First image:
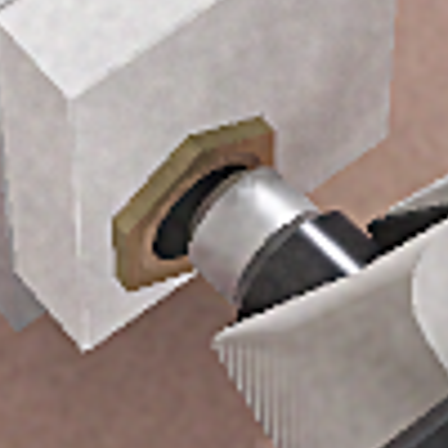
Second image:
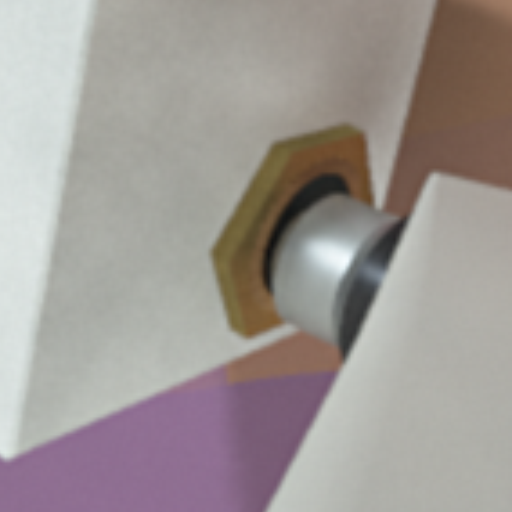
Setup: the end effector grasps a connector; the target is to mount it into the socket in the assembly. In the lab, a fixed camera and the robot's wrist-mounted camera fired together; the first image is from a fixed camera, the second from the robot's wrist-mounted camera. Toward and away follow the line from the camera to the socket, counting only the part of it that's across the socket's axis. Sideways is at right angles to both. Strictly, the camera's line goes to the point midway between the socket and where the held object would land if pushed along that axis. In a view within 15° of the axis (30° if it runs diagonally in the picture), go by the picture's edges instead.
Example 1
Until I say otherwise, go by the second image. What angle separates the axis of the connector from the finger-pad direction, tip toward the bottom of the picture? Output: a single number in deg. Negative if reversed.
4
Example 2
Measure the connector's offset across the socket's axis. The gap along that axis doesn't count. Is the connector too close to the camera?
Yes.
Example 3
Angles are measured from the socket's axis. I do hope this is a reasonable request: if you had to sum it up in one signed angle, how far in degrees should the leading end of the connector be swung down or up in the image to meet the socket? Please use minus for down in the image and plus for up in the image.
+3°
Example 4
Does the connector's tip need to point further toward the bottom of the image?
No
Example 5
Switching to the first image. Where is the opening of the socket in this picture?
[202, 211]
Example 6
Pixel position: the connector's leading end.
[221, 206]
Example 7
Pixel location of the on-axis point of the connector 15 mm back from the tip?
[298, 277]
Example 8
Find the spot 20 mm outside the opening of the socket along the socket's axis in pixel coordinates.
[295, 313]
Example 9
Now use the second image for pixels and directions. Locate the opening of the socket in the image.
[307, 235]
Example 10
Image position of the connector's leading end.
[303, 252]
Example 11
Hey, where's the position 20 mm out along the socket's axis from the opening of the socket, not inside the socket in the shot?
[431, 303]
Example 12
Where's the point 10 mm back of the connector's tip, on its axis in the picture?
[367, 282]
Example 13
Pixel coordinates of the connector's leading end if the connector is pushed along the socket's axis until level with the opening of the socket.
[282, 240]
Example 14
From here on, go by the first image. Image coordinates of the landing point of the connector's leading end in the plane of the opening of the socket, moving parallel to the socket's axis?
[205, 188]
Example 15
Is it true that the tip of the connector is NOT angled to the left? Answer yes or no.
no
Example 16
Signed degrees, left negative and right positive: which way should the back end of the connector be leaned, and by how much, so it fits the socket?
-4°
